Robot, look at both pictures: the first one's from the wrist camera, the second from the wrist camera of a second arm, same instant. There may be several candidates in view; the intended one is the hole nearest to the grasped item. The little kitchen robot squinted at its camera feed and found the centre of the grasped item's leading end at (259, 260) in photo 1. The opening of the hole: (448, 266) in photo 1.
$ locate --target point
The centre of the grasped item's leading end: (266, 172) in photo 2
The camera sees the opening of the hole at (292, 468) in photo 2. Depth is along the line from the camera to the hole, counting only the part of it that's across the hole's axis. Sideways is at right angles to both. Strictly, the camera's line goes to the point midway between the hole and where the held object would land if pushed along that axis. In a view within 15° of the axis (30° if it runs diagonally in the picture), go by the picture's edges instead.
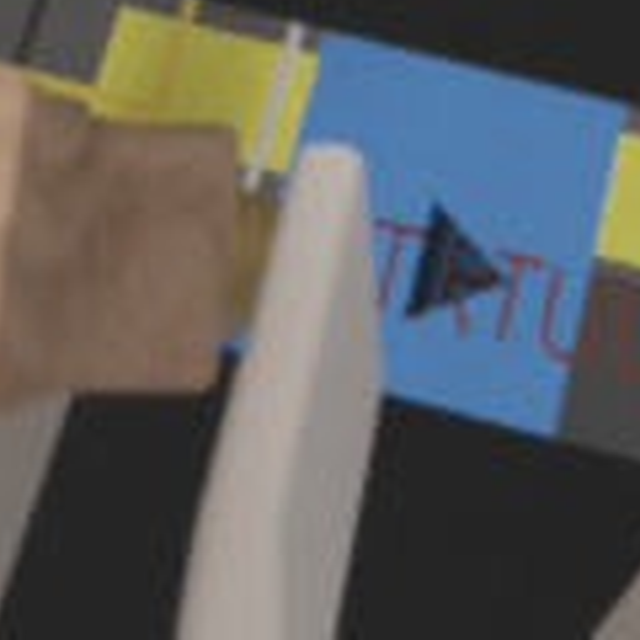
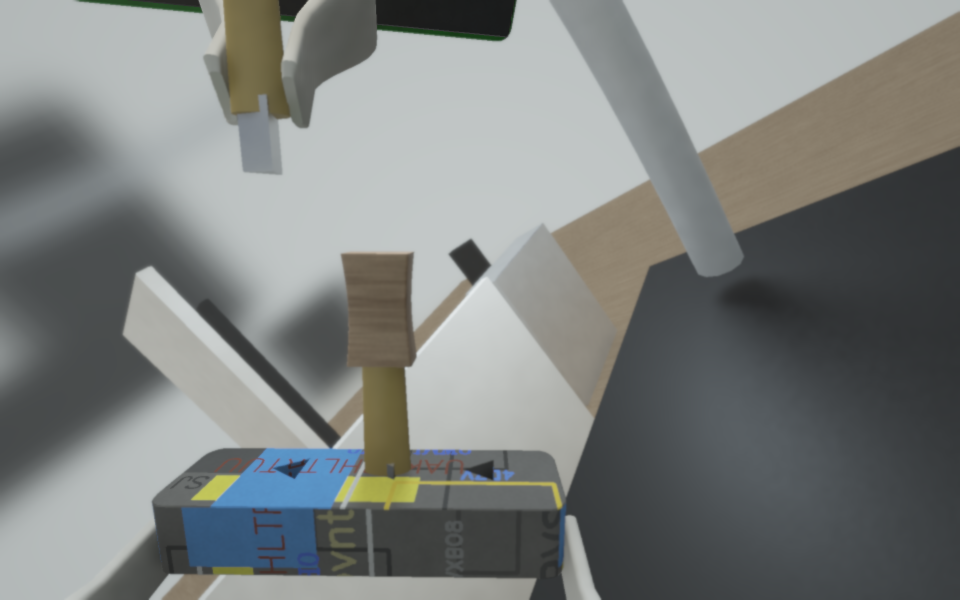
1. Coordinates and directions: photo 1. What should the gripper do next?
Roll the grasped item 12.6° clockwise, as seen from its tail end. Then guide it straight in.
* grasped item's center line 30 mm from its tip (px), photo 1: (84, 255)
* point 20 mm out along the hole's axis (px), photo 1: (407, 265)
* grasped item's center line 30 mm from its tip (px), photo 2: (252, 10)
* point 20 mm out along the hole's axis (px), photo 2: (285, 387)
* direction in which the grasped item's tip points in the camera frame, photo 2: [0.00, 0.98, 0.18]
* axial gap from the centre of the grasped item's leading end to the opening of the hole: 66.6 mm
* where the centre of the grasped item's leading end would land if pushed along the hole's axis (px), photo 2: (292, 468)
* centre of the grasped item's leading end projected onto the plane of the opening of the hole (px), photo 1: (448, 265)
